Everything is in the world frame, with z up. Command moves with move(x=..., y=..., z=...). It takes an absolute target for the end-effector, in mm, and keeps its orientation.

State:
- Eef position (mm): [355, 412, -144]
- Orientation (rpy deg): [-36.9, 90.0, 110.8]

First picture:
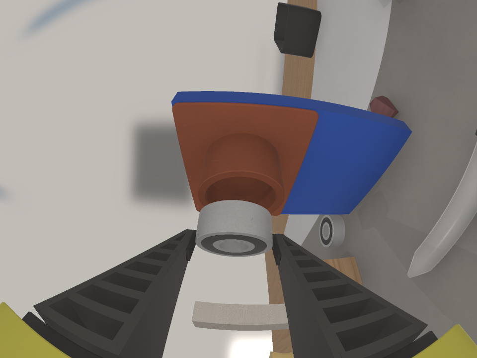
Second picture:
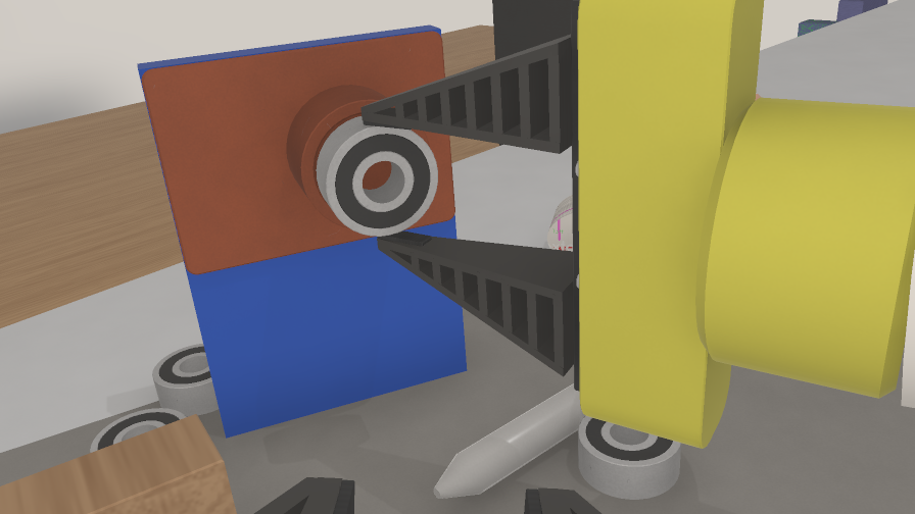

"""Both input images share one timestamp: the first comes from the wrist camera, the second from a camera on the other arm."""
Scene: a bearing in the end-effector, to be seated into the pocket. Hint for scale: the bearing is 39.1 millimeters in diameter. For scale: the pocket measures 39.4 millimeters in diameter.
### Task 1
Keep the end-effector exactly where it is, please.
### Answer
move(x=355, y=412, z=-144)
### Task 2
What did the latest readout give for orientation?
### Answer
[-36.9, 90.0, 110.8]
